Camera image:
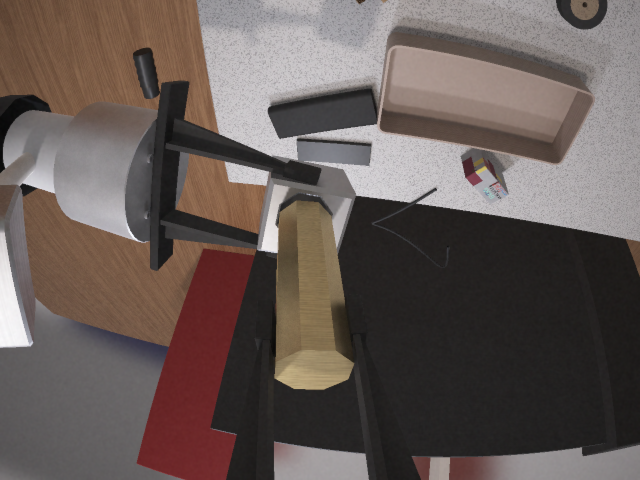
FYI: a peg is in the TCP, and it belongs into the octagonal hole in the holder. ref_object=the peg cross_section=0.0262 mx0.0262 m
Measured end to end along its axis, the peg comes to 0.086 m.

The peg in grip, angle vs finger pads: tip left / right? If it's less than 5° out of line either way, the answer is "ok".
ok
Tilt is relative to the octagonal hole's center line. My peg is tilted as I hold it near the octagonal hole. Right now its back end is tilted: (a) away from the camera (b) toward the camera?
a
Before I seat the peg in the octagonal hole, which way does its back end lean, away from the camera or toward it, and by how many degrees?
Away from the camera, by 9 degrees.
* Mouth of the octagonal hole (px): (303, 219)
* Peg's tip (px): (304, 222)
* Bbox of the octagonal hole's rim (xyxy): [277, 194, 330, 241]
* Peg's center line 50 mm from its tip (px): (308, 294)
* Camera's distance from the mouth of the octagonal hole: 18.8 cm
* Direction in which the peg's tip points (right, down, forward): [-0.07, -0.62, 0.78]
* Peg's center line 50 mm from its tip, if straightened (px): (312, 279)
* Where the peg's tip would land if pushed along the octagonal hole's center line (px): (304, 219)
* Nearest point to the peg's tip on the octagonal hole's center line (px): (304, 222)
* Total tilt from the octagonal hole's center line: 9°
